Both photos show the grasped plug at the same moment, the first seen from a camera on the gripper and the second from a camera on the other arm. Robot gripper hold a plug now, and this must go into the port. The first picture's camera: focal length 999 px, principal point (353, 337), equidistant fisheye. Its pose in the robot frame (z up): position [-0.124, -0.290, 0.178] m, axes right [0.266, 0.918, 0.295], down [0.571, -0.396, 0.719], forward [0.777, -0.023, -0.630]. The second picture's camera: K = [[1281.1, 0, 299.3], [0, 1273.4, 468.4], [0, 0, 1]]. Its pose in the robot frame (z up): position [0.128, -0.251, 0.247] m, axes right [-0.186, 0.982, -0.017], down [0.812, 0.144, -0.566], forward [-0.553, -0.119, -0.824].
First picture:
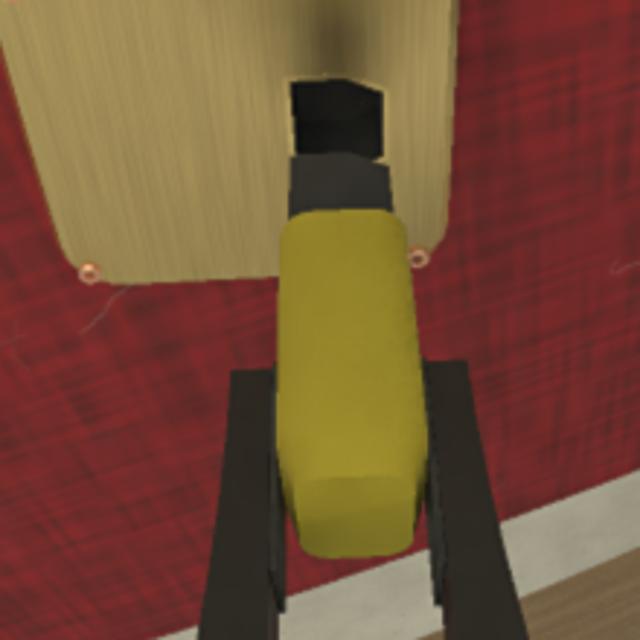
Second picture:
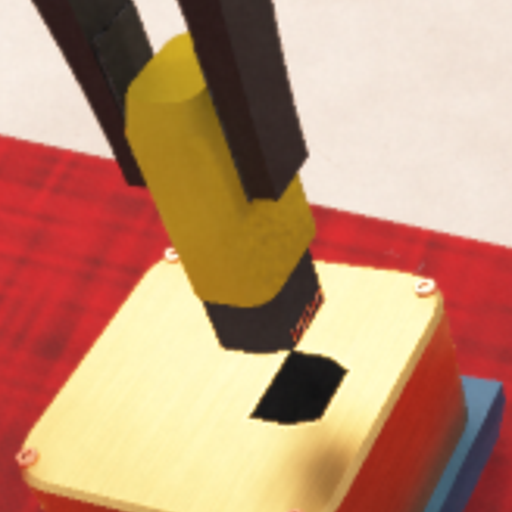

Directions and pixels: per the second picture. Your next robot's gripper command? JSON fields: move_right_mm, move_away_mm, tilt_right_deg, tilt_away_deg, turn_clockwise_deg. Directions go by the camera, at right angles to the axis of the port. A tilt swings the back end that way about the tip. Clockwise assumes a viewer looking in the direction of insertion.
{"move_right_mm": -0.1, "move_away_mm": -0.1, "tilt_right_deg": 0, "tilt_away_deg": 0, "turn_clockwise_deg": 0}
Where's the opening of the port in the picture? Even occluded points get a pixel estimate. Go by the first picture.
(338, 126)
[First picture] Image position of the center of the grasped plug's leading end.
(341, 200)
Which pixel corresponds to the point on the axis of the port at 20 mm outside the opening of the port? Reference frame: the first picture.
(341, 208)
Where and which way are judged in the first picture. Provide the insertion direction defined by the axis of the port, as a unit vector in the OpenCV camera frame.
[-0.04, -0.76, 0.65]
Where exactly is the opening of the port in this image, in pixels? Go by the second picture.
(301, 389)
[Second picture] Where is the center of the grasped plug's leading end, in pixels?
(277, 320)
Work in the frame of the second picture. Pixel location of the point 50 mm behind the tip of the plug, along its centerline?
(191, 88)
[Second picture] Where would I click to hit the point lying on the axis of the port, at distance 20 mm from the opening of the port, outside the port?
(274, 314)
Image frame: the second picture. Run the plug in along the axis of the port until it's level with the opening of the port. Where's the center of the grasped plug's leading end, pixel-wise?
(302, 388)
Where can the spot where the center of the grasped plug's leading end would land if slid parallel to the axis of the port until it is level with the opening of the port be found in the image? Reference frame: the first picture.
(338, 125)
